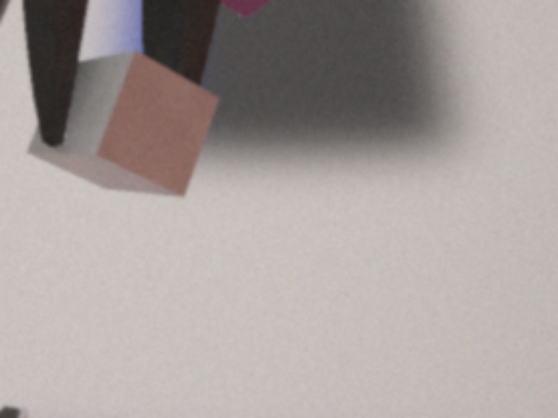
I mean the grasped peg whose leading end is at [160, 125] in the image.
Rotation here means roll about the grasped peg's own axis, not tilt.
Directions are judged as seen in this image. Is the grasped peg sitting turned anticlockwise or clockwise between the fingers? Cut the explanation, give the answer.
clockwise
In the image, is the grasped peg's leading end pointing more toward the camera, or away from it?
toward
